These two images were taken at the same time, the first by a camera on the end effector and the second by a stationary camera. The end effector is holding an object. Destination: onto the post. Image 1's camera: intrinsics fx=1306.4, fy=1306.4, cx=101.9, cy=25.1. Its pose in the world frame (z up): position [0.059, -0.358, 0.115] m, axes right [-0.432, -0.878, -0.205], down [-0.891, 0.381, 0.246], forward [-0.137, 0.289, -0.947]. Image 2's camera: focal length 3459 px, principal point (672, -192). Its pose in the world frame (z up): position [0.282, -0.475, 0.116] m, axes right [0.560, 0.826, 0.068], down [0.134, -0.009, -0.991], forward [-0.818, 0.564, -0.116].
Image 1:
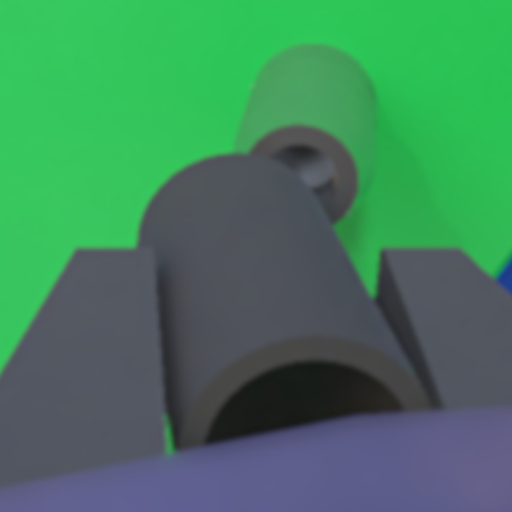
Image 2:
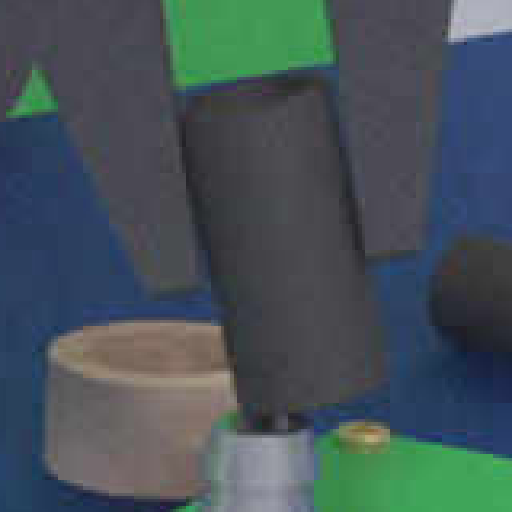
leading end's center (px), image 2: (314, 388)
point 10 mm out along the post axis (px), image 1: (290, 236)
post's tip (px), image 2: (261, 422)
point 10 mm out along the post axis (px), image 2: (268, 307)
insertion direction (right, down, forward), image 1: [0.21, -0.25, 0.95]
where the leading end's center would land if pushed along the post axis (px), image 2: (313, 409)
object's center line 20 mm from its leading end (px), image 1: (285, 391)
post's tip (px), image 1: (299, 179)
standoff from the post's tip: 2 mm
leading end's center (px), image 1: (231, 241)
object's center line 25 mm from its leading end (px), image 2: (254, 109)
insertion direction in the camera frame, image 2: [-0.07, 0.99, 0.12]
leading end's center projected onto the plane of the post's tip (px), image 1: (234, 230)
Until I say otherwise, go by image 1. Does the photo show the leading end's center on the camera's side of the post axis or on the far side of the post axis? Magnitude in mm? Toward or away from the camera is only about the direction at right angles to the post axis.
far side, 5 mm
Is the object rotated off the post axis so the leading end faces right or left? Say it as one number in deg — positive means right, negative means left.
-15
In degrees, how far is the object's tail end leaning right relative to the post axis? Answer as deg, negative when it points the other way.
15
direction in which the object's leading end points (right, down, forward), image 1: [-0.05, -0.25, 0.97]
